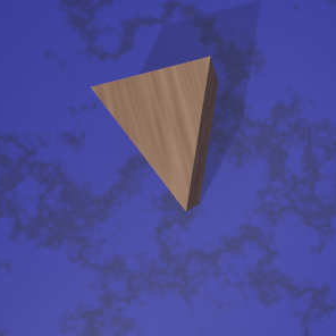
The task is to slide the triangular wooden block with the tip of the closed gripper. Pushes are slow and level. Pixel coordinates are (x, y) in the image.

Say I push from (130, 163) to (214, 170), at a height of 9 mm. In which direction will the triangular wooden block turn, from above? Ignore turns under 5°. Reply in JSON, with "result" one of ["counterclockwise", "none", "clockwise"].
{"result": "counterclockwise"}
